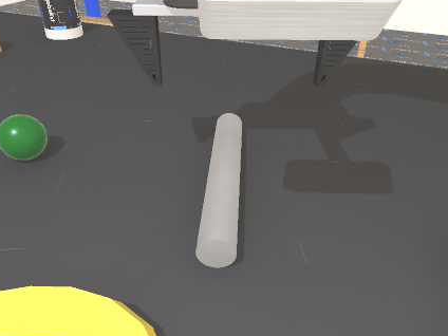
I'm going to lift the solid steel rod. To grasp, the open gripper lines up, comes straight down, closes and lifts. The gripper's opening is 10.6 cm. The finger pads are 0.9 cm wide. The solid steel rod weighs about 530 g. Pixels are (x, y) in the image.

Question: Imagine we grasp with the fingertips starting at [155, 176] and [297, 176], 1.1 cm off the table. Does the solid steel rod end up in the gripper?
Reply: Yes
